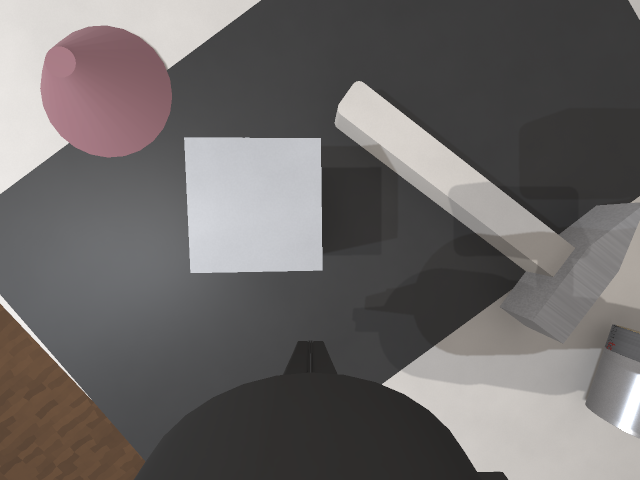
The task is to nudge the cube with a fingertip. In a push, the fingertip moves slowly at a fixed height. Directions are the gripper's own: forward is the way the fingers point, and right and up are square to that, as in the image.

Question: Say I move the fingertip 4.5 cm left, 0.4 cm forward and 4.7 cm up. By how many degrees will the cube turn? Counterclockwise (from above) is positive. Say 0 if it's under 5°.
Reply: -21
